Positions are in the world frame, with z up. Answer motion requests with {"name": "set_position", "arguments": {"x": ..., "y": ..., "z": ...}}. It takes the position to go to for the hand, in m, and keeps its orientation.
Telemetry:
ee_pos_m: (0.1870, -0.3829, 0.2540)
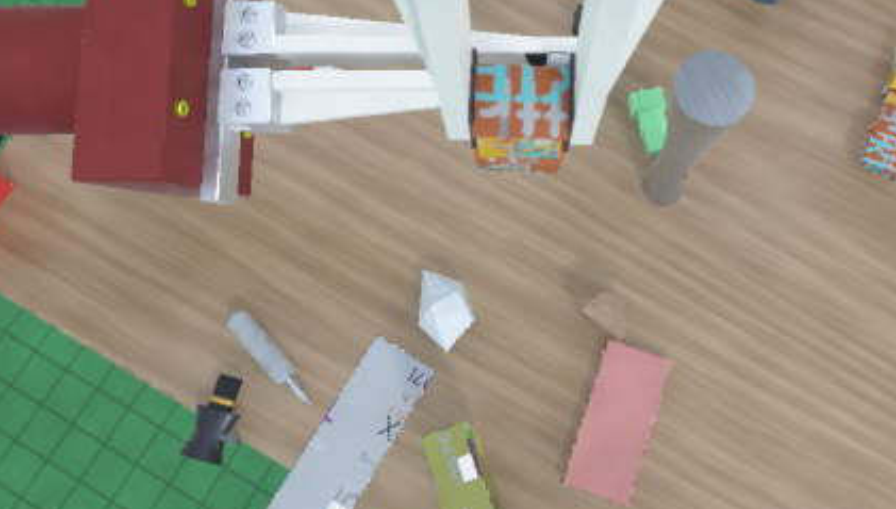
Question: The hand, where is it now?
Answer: (0.1870, -0.3829, 0.2540)
